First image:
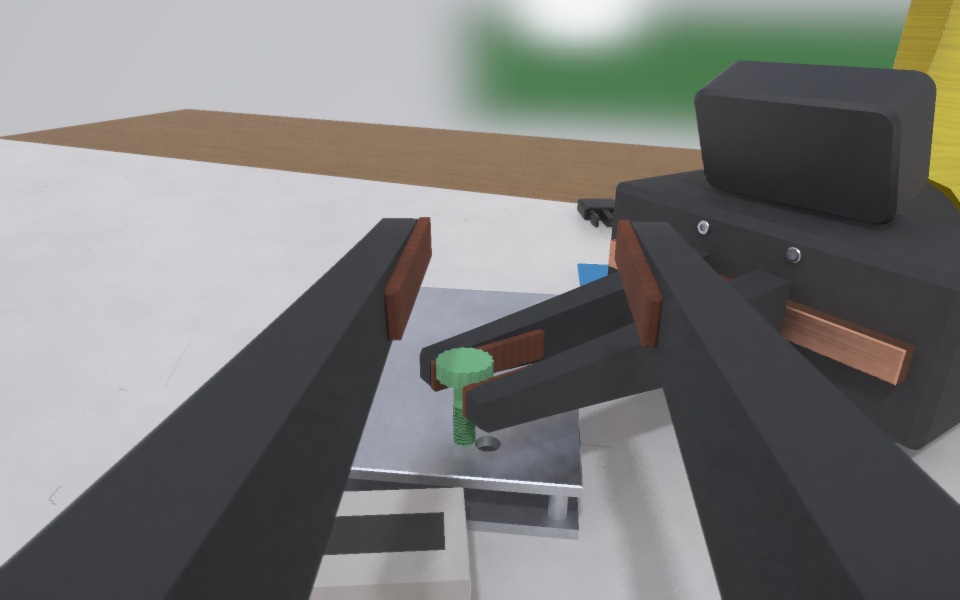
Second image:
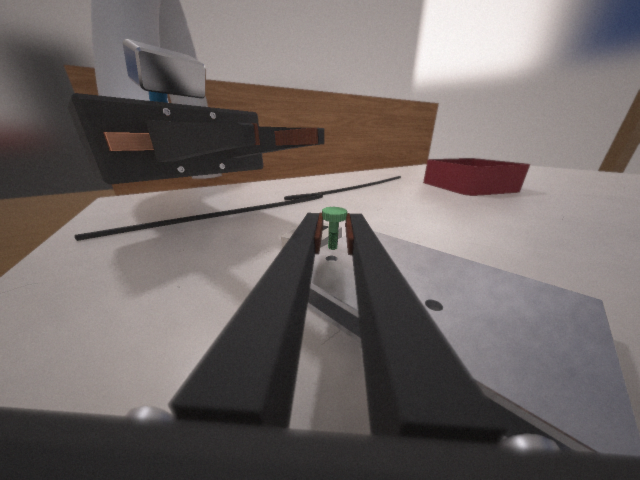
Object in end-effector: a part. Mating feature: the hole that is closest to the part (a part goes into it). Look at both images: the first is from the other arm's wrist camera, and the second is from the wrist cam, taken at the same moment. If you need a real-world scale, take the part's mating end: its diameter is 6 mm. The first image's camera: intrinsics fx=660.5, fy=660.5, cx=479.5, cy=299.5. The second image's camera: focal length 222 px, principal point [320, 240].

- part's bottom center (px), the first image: [464, 440]
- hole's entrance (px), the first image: [487, 443]
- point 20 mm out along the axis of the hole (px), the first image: [489, 379]
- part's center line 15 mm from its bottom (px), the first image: [464, 390]
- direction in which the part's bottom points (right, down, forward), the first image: [-0.01, 0.93, 0.37]
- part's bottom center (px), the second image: [332, 247]
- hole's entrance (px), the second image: [331, 258]
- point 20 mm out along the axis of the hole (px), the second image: [332, 226]
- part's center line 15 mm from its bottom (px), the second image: [333, 224]
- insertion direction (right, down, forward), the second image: [0.01, 0.91, 0.43]
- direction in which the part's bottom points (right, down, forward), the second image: [-0.02, 0.90, 0.44]
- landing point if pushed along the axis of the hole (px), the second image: [332, 252]
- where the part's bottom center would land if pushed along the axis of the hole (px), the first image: [464, 451]
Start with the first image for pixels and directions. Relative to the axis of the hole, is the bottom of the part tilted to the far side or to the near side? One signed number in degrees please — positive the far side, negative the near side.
-2
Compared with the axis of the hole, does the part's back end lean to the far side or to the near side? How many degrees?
far side, 2°
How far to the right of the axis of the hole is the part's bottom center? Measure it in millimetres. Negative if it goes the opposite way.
-6.3
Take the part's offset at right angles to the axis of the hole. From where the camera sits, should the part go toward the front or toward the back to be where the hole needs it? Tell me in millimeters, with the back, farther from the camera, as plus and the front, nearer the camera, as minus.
+3.7 mm
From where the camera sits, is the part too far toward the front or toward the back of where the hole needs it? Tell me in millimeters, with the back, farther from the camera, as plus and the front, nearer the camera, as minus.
-3.7 mm
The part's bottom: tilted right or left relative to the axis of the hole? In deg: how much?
0°
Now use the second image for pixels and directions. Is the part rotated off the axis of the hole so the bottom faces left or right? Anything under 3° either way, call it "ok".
ok
